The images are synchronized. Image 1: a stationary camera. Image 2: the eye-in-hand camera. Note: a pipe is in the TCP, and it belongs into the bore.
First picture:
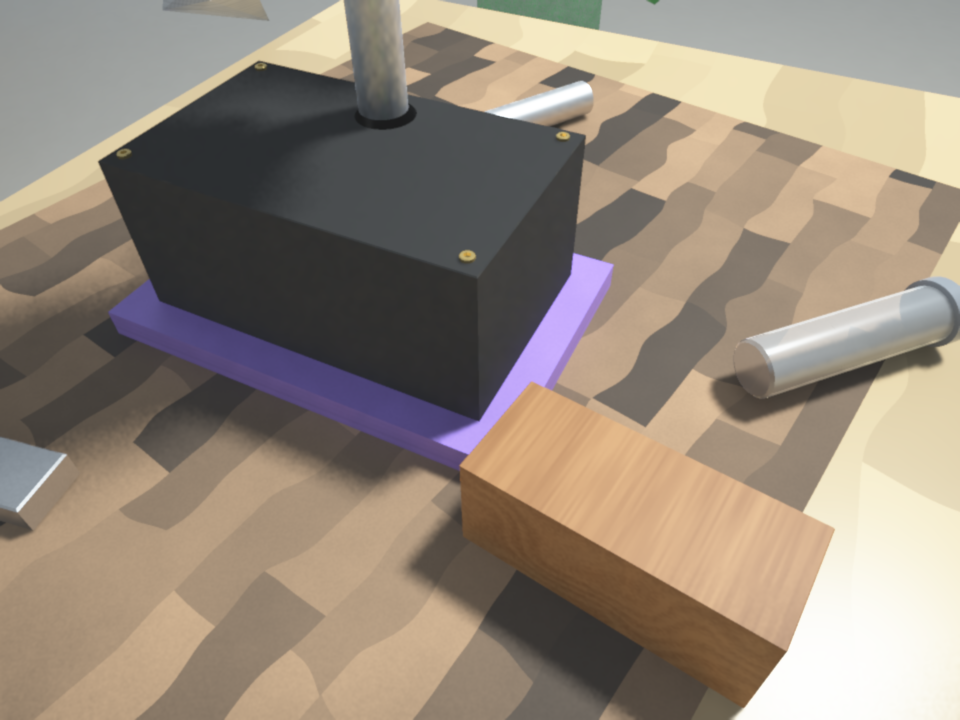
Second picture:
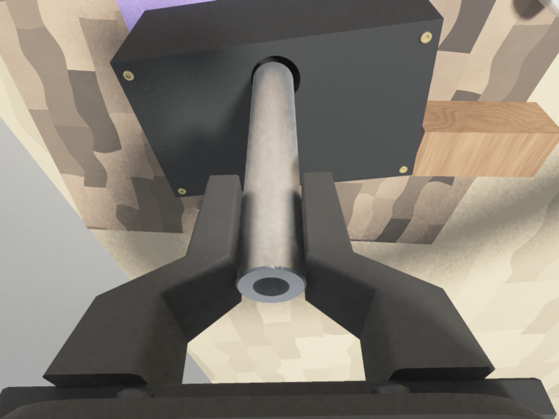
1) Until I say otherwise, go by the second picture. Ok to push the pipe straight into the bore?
Yes. It's lined up and straight, so slide it straight in.
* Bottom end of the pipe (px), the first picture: (383, 107)
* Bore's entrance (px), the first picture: (385, 114)
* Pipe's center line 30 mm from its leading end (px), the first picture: (372, 9)
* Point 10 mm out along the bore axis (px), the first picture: (382, 83)
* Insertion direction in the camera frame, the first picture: [0.01, 0.69, 0.72]
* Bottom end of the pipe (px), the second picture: (273, 81)
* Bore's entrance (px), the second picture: (275, 80)
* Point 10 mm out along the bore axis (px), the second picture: (275, 93)
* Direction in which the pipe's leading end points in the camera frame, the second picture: [-0.01, -0.74, 0.67]
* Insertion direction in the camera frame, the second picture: [-0.01, -0.74, 0.67]
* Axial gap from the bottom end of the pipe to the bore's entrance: 1.7 mm
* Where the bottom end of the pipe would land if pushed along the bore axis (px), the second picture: (273, 79)
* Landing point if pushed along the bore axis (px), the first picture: (384, 113)
